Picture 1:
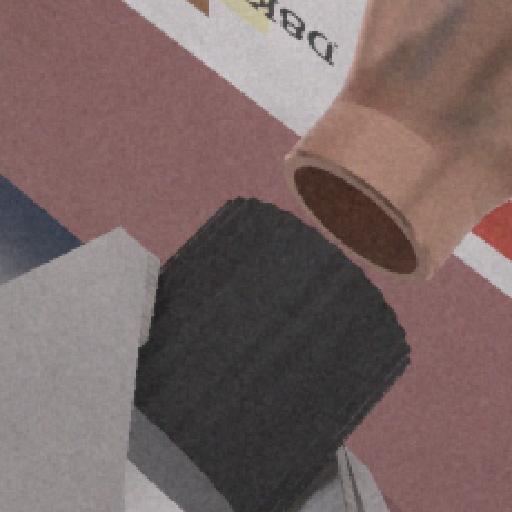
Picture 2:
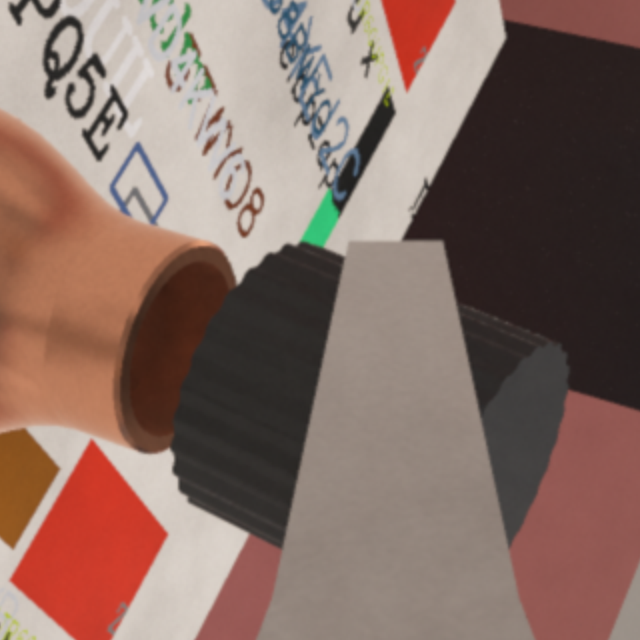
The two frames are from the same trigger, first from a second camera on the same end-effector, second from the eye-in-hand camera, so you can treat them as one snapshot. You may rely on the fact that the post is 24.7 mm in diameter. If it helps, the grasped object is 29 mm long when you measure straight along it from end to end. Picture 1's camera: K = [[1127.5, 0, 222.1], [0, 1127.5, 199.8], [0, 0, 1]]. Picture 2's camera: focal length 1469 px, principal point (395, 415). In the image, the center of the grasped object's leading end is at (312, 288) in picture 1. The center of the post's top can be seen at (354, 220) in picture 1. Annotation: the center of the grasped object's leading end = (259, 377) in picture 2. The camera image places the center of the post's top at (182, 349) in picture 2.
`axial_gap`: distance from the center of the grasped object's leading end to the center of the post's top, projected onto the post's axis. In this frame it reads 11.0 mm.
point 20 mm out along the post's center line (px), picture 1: (256, 335)
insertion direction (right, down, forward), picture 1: [0.65, -0.71, 0.27]
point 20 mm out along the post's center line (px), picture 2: (341, 400)
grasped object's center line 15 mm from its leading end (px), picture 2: (378, 431)
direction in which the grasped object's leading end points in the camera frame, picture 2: [-0.85, -0.38, 0.36]
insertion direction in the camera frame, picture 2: [-0.89, -0.29, 0.35]
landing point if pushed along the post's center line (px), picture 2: (173, 349)
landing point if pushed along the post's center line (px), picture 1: (365, 226)
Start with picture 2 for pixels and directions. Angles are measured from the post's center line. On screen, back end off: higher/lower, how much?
Lower, 6°
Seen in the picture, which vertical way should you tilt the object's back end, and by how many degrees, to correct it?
Up, 6°
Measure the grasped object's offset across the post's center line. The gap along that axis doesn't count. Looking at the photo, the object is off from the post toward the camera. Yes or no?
Yes
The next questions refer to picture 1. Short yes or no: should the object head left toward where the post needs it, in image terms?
Yes
